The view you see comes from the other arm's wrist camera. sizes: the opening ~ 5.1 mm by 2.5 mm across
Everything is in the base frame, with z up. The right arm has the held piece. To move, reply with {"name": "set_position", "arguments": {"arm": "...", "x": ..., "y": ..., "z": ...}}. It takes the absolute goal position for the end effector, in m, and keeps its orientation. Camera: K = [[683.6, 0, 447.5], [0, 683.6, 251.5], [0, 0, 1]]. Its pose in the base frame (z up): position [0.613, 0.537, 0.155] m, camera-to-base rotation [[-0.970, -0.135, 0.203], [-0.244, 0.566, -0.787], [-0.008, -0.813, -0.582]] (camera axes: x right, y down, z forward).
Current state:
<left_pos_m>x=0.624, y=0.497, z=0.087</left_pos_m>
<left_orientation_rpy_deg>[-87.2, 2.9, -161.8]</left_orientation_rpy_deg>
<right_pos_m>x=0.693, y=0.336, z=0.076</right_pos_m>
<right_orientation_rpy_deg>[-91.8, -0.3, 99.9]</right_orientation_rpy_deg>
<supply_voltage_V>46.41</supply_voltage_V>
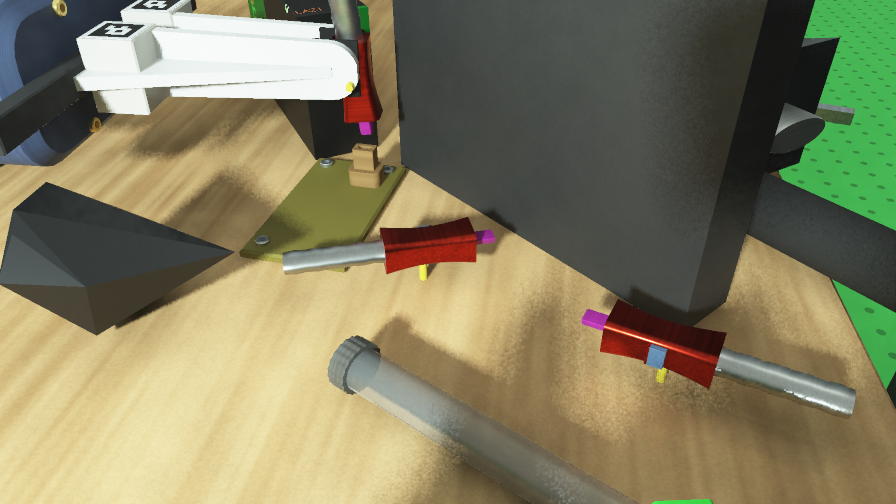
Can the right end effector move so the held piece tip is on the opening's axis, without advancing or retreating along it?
{"name": "set_position", "arguments": {"arm": "right", "x": 0.695, "y": 0.334, "z": 0.076}}
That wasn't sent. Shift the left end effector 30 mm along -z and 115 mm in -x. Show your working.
Now at x=0.624, y=0.497, z=0.087
Move by x=-0.115, y=0.000, z=-0.030
x: 0.624 - 0.115 = 0.509
y: 0.497 + 0.000 = 0.497
z: 0.087 - 0.030 = 0.057
=> {"name": "set_position", "arguments": {"arm": "left", "x": 0.509, "y": 0.497, "z": 0.057}}
